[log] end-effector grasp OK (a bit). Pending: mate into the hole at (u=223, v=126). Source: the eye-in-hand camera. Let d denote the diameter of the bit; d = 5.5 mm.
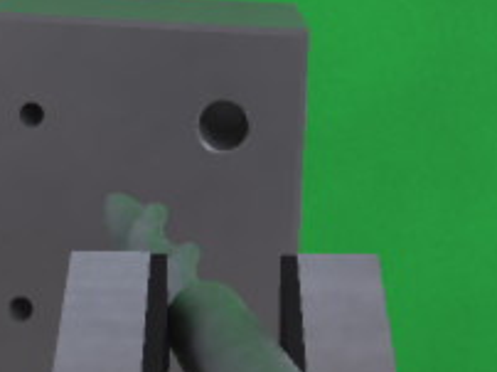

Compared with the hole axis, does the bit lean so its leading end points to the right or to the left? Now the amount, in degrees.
Left, 13 degrees
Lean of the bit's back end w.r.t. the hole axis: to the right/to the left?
Right
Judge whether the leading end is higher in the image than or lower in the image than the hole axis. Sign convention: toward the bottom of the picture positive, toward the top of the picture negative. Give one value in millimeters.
+0.5
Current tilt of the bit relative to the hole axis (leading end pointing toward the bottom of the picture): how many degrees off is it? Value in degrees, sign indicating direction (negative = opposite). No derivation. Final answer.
+2
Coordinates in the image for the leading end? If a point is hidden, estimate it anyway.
[130, 213]
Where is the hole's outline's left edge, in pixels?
[198, 125]
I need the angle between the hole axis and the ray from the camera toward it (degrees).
11 degrees
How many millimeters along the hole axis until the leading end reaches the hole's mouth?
Can't tell exactly from nearly end-on: roughly 27 to 44 mm. A side view would help.
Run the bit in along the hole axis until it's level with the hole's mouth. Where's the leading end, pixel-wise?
[154, 129]
